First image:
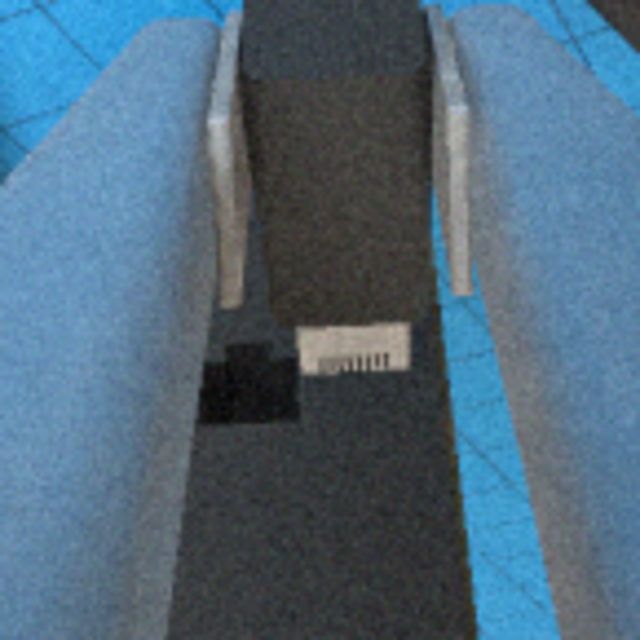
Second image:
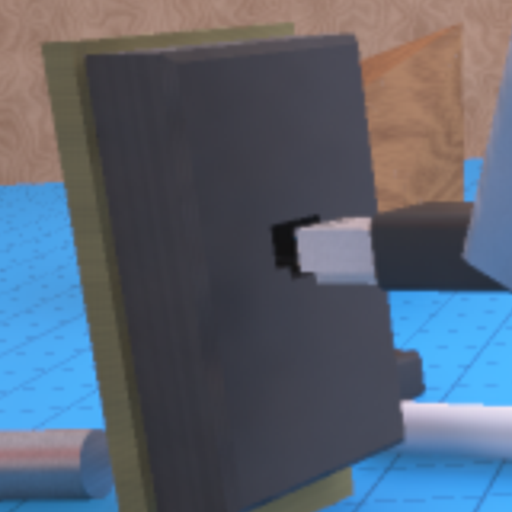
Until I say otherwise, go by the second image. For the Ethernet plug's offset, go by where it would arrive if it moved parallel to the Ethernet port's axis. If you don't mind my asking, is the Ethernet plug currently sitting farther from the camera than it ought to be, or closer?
closer
